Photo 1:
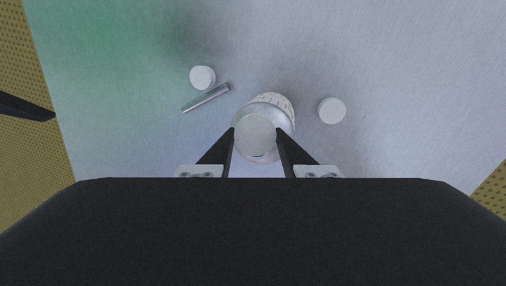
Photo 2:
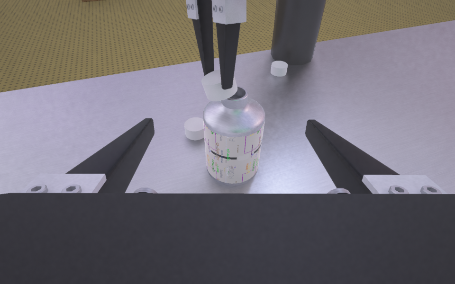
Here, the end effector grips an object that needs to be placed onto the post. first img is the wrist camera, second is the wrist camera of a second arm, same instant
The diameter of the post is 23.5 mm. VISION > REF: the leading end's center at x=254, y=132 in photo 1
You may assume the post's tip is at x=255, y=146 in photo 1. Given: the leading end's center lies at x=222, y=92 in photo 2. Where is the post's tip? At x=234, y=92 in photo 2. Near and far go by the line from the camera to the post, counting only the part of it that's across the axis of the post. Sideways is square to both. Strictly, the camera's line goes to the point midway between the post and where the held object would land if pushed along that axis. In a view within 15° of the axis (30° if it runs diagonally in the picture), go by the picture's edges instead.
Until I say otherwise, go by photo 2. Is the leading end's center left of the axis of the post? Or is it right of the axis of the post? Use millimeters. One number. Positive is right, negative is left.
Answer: -10.9

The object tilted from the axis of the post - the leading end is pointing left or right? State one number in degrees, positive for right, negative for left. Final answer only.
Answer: 16

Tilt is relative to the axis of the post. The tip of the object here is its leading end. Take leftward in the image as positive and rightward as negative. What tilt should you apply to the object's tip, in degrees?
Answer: 16°

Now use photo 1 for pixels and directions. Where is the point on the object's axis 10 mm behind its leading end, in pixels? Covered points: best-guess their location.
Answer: x=255, y=134

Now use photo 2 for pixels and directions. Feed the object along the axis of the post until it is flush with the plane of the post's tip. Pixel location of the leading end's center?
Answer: x=222, y=96

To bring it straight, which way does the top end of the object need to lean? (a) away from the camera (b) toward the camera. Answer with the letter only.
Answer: b

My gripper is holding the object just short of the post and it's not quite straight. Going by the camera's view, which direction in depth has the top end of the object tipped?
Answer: Away from the camera

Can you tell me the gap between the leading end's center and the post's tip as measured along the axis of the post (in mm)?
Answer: 4.0

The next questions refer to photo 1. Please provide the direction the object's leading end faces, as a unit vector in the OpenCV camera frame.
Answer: [-0.02, -0.21, 0.98]

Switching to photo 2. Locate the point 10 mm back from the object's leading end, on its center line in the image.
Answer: x=218, y=82

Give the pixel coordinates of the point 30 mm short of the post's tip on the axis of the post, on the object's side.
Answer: x=235, y=60

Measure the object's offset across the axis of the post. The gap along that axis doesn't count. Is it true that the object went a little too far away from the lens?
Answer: No

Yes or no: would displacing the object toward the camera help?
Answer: No

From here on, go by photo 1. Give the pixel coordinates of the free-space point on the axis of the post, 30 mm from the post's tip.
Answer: x=245, y=165

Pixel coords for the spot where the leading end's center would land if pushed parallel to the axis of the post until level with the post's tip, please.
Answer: x=255, y=130

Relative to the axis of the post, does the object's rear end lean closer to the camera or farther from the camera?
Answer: Closer

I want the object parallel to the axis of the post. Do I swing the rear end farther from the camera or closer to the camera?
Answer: Farther
